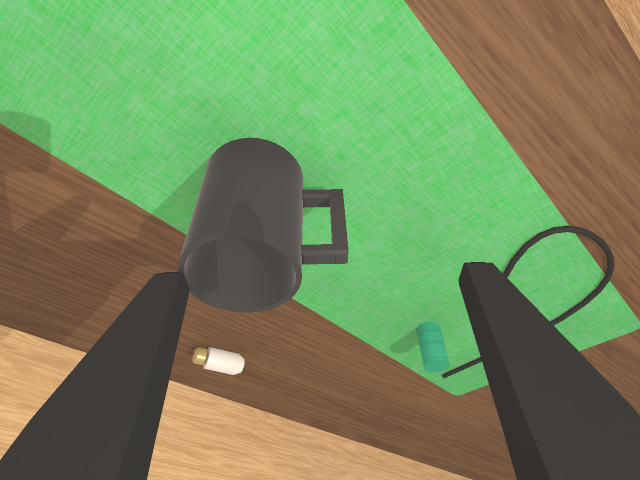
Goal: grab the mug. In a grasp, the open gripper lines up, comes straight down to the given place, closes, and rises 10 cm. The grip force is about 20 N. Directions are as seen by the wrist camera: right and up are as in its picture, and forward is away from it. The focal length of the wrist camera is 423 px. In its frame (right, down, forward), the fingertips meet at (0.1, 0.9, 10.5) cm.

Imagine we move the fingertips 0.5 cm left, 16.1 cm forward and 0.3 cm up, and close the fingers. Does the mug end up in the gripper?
Yes
